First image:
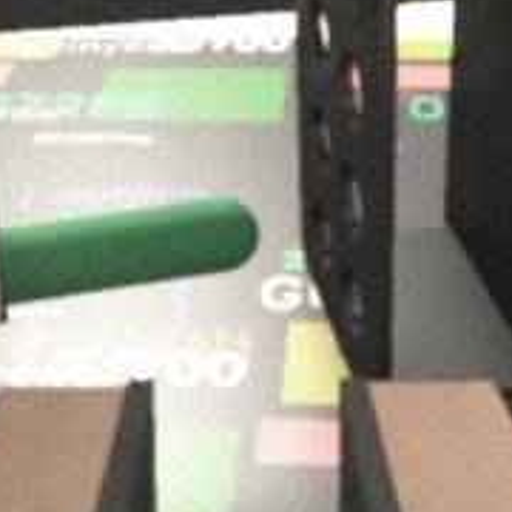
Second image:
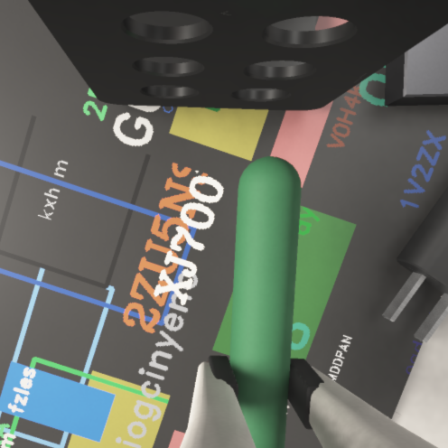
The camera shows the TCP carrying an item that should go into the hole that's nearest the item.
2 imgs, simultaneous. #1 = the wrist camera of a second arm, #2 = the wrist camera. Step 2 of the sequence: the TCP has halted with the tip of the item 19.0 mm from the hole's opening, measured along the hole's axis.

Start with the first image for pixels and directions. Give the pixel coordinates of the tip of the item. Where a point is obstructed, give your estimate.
[258, 229]
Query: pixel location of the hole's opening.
[349, 201]
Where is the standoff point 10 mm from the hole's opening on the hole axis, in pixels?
[301, 208]
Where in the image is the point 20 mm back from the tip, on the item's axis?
[159, 244]
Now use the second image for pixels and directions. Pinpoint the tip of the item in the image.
[271, 157]
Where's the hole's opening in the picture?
[279, 71]
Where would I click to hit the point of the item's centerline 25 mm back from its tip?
[265, 260]
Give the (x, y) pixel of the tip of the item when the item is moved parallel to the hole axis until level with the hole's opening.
[276, 74]
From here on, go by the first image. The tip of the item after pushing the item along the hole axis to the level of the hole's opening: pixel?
[349, 215]
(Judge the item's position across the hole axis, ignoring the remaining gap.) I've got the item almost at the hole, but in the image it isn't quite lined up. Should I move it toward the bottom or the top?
top
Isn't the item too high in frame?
No
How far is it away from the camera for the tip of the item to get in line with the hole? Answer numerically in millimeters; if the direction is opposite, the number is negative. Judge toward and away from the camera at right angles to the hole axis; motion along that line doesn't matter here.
-2.0
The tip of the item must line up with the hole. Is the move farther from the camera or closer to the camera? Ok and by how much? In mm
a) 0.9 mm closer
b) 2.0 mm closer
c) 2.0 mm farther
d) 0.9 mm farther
b
